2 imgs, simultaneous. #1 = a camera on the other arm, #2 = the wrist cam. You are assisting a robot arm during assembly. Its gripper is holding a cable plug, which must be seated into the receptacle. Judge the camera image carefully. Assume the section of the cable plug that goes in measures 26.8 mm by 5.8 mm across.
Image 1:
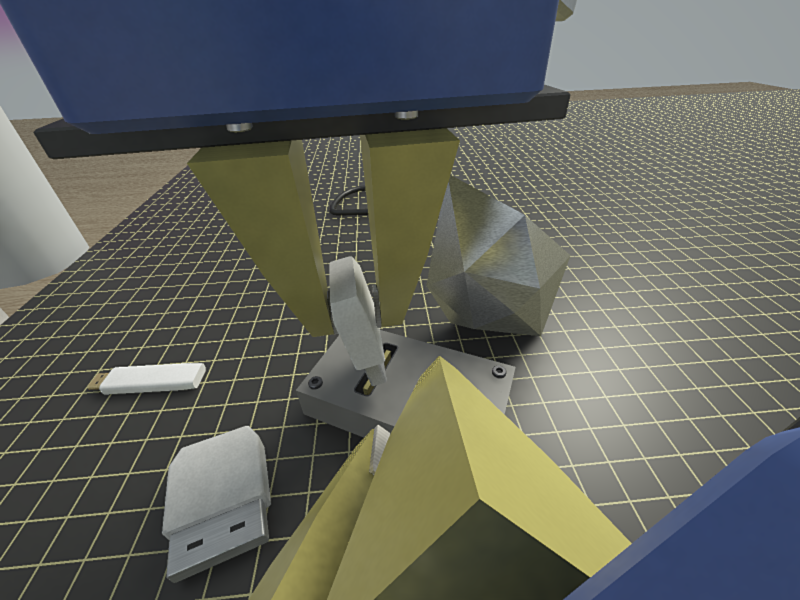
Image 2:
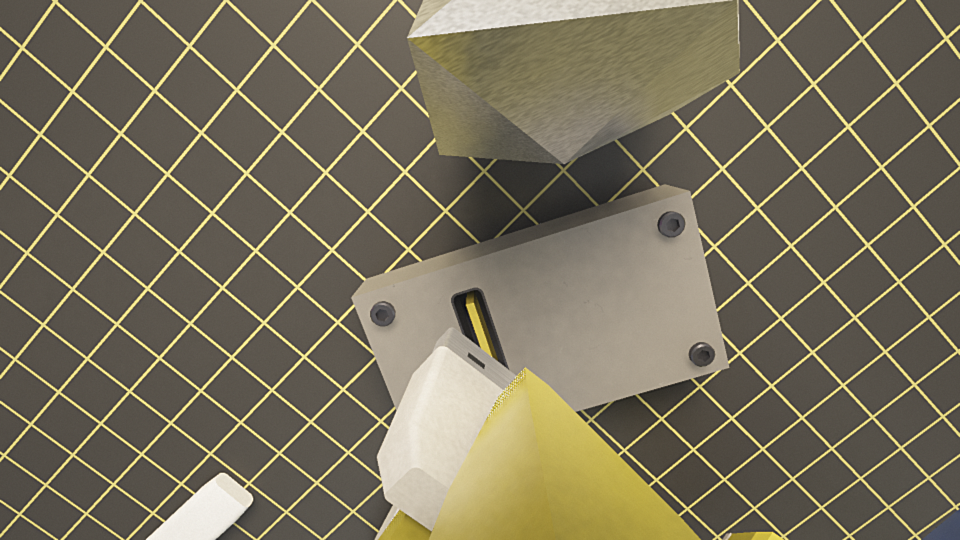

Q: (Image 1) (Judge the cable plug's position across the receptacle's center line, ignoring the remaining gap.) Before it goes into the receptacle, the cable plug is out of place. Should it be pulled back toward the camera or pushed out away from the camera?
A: Pushed out

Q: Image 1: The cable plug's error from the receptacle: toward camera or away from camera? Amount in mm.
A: Toward camera, 2.5 mm.

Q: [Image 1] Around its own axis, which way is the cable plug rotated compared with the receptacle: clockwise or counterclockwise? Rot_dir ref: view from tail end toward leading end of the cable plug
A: counterclockwise

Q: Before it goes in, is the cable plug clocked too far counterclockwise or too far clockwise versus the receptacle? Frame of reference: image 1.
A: counterclockwise

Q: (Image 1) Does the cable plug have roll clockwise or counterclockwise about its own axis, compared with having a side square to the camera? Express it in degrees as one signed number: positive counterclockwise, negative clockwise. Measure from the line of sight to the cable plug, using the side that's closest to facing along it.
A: -10
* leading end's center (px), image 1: (375, 357)
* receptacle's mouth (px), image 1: (377, 367)
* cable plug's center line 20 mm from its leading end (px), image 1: (359, 320)
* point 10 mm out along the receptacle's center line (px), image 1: (375, 350)
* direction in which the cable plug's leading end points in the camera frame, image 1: [0.22, 0.76, 0.61]
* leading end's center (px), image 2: (492, 372)
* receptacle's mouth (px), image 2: (484, 347)
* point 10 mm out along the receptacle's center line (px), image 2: (485, 366)
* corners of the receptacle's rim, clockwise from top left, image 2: (451, 296), (479, 288), (516, 396), (489, 404)
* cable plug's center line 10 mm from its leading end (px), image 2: (487, 401)
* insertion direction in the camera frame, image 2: [0.00, -0.25, 0.97]
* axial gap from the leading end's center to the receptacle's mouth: 8.6 mm
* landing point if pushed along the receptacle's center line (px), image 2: (491, 355)
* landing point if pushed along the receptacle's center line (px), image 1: (377, 372)

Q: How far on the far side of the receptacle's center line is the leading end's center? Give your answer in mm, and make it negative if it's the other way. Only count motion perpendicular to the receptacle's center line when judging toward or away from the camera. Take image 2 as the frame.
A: 1.9

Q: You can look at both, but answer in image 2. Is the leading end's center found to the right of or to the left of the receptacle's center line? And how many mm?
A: 1.6 mm right

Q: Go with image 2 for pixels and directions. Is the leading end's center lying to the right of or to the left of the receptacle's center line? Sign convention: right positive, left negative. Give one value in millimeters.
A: 1.6
